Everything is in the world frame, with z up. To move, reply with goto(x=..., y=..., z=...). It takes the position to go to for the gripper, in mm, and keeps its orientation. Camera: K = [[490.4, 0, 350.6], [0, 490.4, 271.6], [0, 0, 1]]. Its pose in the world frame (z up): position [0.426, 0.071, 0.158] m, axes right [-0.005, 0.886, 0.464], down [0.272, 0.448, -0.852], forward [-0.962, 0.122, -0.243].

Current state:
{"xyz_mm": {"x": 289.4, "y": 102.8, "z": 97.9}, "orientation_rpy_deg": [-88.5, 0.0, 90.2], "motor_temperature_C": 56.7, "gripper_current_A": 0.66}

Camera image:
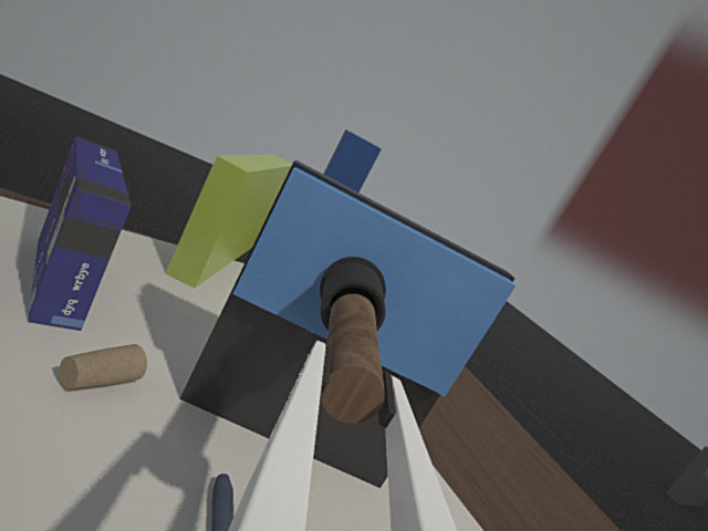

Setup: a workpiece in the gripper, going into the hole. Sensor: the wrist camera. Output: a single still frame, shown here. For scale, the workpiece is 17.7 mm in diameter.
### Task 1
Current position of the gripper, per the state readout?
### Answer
{"x": 289.4, "y": 102.8, "z": 97.9}
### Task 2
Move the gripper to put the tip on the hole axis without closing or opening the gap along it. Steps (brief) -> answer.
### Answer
Now at {"x": 289.4, "y": 102.8, "z": 97.9}
Move by {"x": 0.0, "y": -0.4, "z": 1.0}
x: 289.4 + 0.0 = 289.4
y: 102.8 - 0.4 = 102.4
z: 97.9 + 1.0 = 98.9
Final answer: goto(x=289.4, y=102.4, z=98.9)
